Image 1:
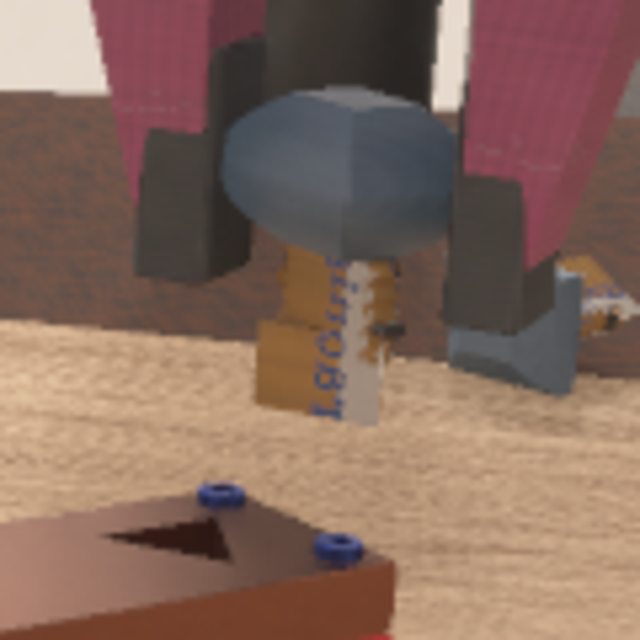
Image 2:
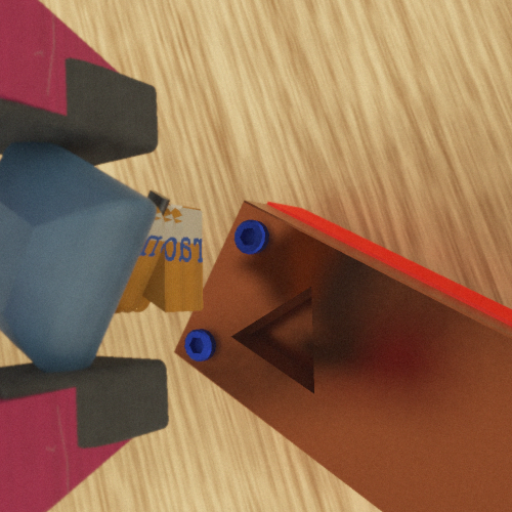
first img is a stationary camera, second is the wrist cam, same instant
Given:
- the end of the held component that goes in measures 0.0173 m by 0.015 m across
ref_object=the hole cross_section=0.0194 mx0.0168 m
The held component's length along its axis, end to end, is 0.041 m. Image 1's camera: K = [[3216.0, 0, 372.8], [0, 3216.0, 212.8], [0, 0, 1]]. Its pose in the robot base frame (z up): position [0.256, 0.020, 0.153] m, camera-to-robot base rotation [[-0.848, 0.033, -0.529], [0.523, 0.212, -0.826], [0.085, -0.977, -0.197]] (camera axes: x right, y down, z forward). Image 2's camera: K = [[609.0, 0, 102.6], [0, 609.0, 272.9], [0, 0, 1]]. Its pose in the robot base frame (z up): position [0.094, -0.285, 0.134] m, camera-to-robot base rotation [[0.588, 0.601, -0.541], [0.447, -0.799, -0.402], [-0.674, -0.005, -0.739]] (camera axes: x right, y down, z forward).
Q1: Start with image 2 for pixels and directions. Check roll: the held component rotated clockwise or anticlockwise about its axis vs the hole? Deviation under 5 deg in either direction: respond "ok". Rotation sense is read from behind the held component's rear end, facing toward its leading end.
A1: ok

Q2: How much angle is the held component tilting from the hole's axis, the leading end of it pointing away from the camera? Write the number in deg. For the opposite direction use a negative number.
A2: 0

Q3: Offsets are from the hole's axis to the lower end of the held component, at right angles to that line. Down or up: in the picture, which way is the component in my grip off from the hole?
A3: up

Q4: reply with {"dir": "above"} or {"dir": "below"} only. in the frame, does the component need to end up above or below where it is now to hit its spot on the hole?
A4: {"dir": "below"}

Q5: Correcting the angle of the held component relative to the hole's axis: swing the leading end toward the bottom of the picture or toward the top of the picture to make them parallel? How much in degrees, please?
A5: 0 deg

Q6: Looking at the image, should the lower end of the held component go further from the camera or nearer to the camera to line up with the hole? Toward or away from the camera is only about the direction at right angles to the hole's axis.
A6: Nearer

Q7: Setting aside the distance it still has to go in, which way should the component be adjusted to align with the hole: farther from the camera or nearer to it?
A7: Nearer

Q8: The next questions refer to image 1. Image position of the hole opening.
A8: (182, 539)

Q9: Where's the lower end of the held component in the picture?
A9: (329, 408)

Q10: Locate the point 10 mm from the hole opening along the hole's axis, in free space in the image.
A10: (187, 464)

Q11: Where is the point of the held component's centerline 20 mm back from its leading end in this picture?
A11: (342, 258)

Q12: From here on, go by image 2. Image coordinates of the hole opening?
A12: (283, 338)

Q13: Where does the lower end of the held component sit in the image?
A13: (179, 260)

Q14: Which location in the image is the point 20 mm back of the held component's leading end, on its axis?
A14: (104, 257)

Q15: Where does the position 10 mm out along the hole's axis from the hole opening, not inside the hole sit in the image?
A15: (257, 343)

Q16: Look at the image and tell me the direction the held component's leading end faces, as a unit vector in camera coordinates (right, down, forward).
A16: [0.67, 0.01, 0.74]

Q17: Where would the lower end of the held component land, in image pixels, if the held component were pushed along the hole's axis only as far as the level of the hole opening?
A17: (230, 262)

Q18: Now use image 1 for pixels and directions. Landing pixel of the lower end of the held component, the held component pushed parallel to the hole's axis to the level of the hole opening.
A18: (317, 538)
